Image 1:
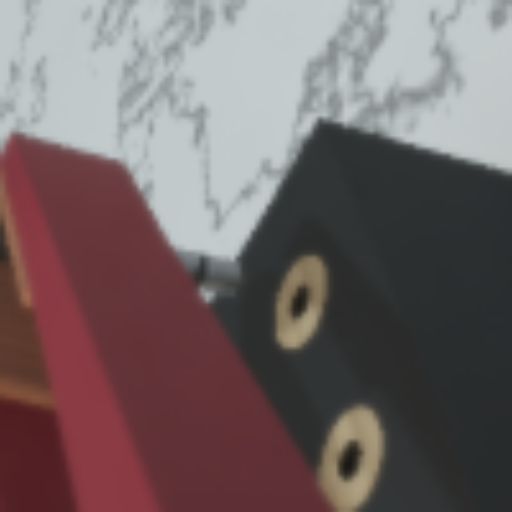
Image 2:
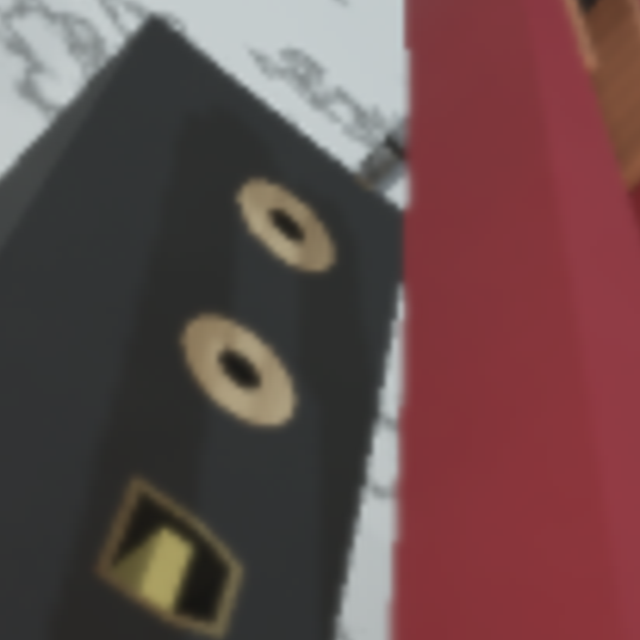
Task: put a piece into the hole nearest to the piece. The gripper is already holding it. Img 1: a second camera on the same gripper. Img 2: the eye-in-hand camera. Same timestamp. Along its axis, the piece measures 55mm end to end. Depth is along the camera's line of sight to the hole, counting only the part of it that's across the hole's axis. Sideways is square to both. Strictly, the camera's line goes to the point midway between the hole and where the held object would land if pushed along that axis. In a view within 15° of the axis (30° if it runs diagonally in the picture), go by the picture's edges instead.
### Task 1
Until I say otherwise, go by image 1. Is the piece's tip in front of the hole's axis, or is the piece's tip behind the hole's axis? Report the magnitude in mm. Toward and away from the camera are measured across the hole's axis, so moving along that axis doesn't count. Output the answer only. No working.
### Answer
in front, 2.3 mm
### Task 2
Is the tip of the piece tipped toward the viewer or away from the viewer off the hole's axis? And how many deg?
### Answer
Hard to tell from this view: somewhere between 20.0 deg toward and 14.0 deg away. A closer look or another angle would help.
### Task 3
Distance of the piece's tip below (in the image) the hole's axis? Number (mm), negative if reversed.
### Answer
-0.8
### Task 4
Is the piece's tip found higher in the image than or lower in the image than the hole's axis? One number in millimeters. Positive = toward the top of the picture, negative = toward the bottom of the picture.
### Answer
+0.8
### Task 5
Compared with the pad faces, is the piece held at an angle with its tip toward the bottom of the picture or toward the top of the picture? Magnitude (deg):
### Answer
Hard to tell from this view: probably between 5.0 deg up and 23.0 deg down. A closer look or another angle would help.
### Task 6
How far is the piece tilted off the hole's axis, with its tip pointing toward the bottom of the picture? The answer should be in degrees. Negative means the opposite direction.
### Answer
-1.1
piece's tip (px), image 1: (238, 279)
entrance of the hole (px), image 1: (300, 302)
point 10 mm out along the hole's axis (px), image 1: (215, 282)
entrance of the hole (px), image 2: (286, 226)
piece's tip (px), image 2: (369, 183)
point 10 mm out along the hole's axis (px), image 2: (362, 152)
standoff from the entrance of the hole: 8.7 mm
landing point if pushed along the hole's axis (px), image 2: (302, 247)
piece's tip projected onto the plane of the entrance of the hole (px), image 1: (312, 297)
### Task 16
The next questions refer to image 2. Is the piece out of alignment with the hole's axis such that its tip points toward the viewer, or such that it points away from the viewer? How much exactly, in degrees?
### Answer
Hard to tell from this view: somewhere between 29.0 deg toward and 4.0 deg away. A closer look or another angle would help.
